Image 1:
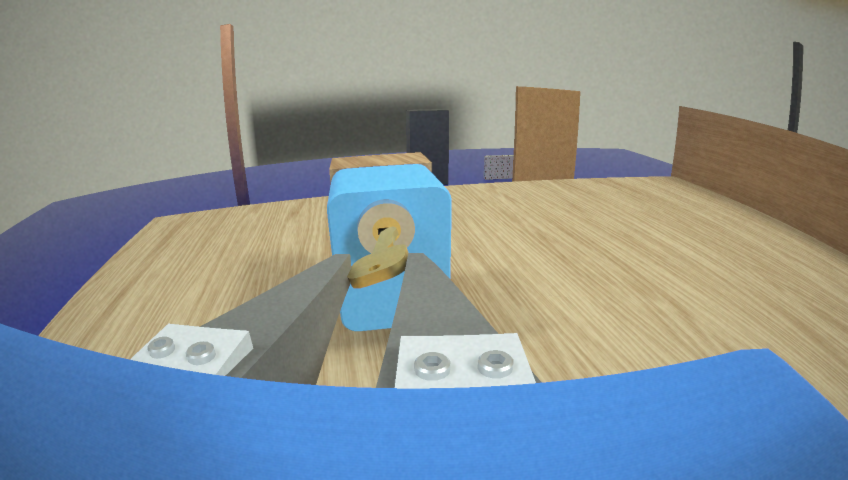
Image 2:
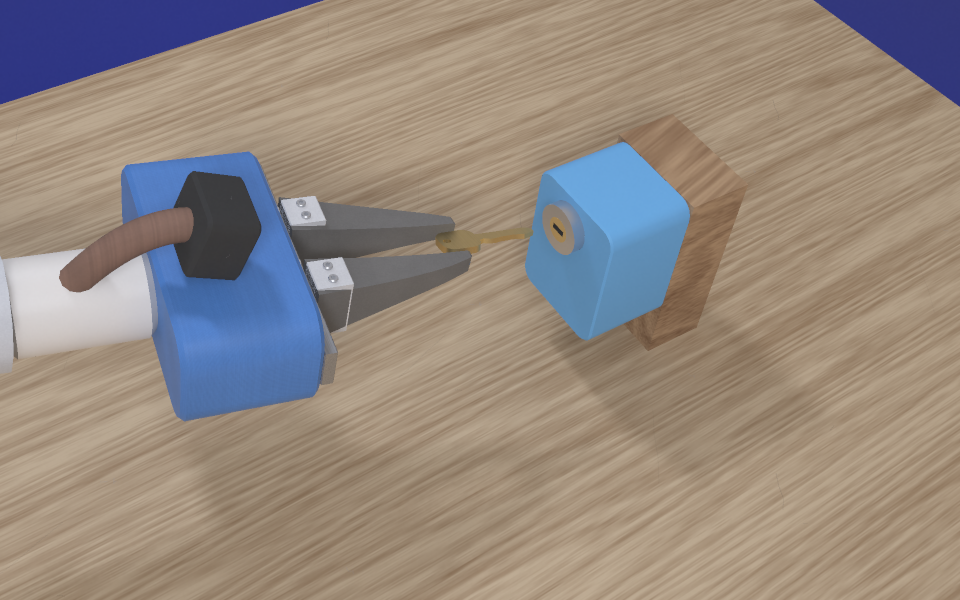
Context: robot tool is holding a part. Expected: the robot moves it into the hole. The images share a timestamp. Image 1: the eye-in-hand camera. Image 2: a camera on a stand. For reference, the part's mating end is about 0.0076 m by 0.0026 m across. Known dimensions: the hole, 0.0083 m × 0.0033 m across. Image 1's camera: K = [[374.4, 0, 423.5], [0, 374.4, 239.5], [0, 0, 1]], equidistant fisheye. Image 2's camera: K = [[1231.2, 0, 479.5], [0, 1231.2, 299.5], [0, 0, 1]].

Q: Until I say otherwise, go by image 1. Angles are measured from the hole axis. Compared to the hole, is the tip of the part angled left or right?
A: Right.

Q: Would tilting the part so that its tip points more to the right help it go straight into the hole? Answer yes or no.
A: no

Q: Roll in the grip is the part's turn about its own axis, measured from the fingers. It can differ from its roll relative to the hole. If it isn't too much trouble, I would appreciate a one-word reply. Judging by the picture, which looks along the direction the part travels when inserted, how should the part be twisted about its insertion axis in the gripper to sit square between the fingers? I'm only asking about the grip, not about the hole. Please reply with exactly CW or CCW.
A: CW

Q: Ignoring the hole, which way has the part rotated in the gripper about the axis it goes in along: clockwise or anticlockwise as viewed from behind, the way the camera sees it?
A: anticlockwise

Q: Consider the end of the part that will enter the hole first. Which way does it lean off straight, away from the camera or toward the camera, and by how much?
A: Away from the camera, 8°

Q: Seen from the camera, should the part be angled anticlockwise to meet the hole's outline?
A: No

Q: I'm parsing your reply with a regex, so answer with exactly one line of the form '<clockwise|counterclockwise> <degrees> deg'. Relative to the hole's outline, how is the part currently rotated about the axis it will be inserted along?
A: counterclockwise 19 deg

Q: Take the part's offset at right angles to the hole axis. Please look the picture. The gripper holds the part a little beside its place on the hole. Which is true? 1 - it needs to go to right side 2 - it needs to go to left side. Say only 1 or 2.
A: 2

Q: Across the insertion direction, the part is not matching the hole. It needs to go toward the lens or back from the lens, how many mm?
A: Back from the lens, 7.0 mm.

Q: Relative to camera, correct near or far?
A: Far
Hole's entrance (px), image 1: (386, 230)
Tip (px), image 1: (391, 229)
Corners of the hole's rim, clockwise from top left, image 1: (377, 228), (395, 226), (395, 233), (378, 234)
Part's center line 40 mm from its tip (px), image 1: (379, 265)
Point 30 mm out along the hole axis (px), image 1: (394, 258)
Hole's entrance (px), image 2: (558, 229)
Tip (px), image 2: (532, 231)
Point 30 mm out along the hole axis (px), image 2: (509, 249)
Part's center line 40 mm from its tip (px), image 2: (457, 242)
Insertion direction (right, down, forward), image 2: [0.83, -0.36, 0.43]
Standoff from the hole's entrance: 17.6 mm
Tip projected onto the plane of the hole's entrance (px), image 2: (560, 220)
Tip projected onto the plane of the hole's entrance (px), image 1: (387, 216)
